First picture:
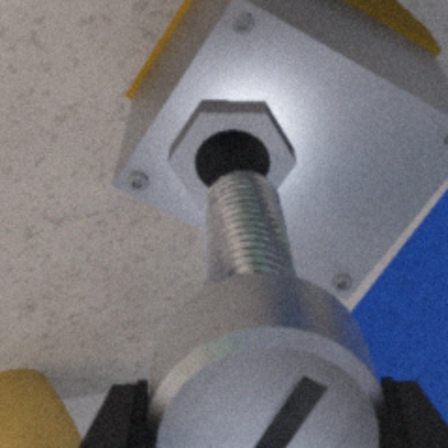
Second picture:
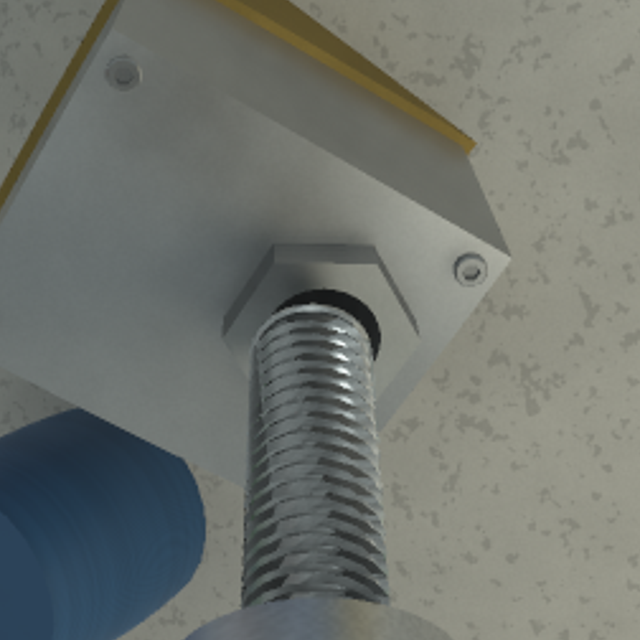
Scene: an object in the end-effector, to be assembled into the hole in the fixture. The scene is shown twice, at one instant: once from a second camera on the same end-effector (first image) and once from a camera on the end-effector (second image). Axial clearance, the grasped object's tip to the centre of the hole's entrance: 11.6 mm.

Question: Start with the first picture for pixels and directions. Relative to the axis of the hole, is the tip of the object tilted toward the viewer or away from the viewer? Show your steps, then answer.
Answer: Tip at [242, 204]
50 mm back along its center line: [254, 317]
If it were straight, that would be at [247, 353]
The difference has a component of 33.2 px toward the viewer
At about 3.98 px/mm, that's 33.2 / 3.98 = 8.3 mm
Its rear end leans asin(8.3 / 50) = 10° that way, so its tip points away from the viewer
Answer: Away

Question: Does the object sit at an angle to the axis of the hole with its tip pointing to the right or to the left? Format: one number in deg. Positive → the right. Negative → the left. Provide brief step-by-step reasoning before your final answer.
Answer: Tip at [242, 204]
50 mm back along its center line: [254, 317]
If it were straight, that would be at [247, 353]
The difference has a component of 7.6 px to the right
At about 5.1 px/mm, that's 7.6 / 5.1 = 1.5 mm
Its rear end leans asin(1.5 / 50) = 2° that way, so its tip points to the left
Answer: -2

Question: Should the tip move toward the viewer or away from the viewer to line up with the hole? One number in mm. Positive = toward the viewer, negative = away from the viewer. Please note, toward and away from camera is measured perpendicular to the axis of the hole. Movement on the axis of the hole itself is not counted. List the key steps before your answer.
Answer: The first picture: tip at [242, 204], hole at [232, 162]
The second picture: tip at [311, 348], hole at [322, 340]
Let g be the gap along the axis, d the offset away from the first picture's camera, and s the offset to the right in the first picture
s ≈ 2.3 mm
In the first picture it looks 10.6 mm out along the axis: 0.53 g + 0.85 d - 0.01 s = 10.6
In the second picture it looks 1.1 mm out along the axis: 0.5 g - 0.86 d - 0.07 s = 1.1
Solving: g = 11.6 mm, d = 5.3 mm
Answer: 5.3
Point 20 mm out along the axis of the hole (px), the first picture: [233, 206]
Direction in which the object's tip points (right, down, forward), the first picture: [-0.05, -0.21, 0.98]
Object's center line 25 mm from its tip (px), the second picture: [313, 456]
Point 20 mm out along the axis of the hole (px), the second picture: [328, 403]
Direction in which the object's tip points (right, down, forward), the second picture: [0.00, -0.52, 0.85]
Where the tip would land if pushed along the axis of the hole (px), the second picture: [308, 314]
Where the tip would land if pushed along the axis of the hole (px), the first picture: [241, 179]

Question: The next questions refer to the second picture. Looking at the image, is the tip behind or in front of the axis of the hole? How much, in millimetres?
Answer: 5.4 mm in front

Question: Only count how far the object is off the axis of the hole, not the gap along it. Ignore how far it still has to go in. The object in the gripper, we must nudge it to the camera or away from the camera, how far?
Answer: Away from the camera, 5.4 mm.

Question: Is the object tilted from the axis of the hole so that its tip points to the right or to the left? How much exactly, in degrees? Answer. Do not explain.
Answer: 2° right

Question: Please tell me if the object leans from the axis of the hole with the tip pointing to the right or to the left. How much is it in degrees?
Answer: 2° right
